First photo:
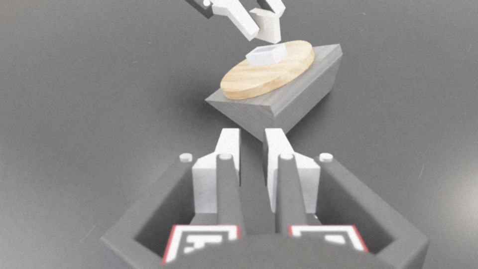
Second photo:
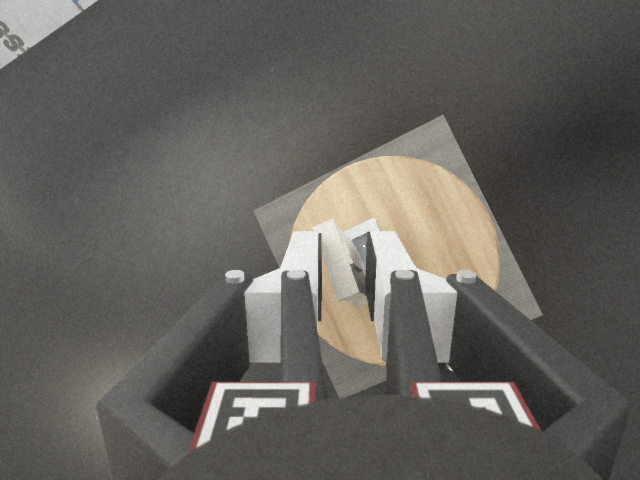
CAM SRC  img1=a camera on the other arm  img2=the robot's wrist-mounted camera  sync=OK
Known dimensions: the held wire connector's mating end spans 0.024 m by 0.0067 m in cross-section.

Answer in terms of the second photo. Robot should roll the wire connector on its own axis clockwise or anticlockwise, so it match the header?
anticlockwise
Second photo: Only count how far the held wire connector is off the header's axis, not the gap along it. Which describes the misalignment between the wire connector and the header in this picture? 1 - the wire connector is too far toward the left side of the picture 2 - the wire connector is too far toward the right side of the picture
1
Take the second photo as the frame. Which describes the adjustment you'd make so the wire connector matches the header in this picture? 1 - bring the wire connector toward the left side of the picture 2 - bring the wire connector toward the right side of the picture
2
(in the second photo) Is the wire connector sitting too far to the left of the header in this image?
Yes
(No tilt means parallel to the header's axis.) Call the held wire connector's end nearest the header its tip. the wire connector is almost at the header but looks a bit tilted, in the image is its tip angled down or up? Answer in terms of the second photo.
its tip is angled down.
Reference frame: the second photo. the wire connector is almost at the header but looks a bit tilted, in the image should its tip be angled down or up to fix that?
its tip should be angled up.
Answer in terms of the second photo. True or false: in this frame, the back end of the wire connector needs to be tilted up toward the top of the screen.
False
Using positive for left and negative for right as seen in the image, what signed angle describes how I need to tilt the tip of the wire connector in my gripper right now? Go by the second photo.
10°
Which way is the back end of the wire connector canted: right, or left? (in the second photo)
It's canted left.
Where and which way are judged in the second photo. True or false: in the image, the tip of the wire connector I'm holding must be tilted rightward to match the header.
False
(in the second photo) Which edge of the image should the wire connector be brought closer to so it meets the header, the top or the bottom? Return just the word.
top
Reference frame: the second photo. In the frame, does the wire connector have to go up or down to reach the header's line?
It has to go up in the frame.
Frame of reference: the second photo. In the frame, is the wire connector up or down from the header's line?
It's down from the line in the frame.
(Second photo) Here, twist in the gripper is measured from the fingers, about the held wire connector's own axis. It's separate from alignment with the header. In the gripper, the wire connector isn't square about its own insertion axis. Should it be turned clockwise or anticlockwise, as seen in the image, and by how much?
clockwise, 19°
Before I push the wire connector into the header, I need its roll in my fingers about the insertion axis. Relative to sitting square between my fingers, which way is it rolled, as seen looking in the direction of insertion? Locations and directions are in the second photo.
Counterclockwise
